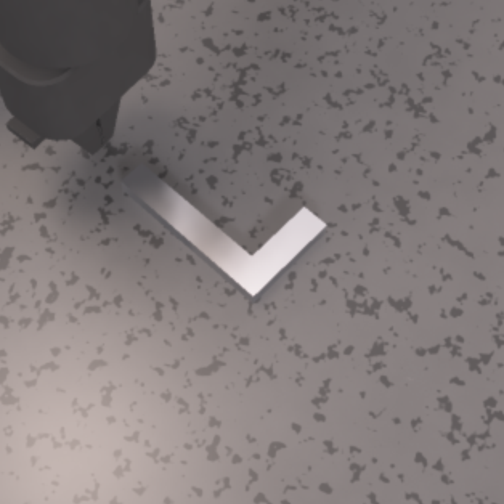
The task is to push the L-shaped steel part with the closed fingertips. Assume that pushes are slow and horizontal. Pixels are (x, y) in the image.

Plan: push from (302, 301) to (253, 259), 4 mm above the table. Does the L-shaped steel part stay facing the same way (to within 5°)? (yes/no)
yes
